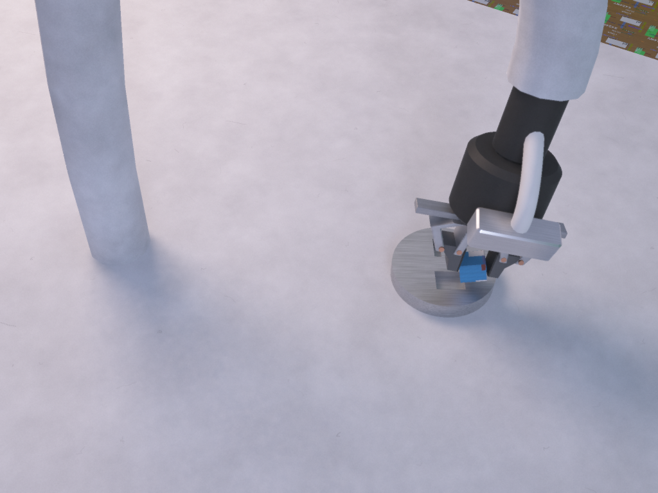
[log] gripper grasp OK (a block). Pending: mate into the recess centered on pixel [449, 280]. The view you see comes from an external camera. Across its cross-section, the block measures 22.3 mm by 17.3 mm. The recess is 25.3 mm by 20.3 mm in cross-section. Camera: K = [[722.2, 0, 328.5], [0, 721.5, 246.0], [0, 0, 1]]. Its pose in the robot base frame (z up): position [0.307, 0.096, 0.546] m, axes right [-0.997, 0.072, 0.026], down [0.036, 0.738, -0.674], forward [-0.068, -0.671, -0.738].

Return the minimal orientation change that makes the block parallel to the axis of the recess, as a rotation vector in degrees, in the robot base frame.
[-1, -12, 0]
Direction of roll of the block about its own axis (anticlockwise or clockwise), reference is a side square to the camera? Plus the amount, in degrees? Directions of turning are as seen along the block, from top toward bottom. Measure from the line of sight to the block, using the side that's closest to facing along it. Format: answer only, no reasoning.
Anticlockwise, 1 deg
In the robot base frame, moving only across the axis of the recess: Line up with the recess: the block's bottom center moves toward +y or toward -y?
-y
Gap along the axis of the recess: 9.2 mm
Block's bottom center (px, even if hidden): [472, 274]
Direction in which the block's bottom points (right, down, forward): [0.18, 0.67, 0.72]
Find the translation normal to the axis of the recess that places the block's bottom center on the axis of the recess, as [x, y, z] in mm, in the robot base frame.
[18.2, -2.3, 0.0]
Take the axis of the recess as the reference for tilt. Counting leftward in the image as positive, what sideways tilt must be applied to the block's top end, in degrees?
-12°
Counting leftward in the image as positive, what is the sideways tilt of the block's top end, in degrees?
12°
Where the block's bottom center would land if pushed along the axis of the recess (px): [471, 281]
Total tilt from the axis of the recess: 12 deg
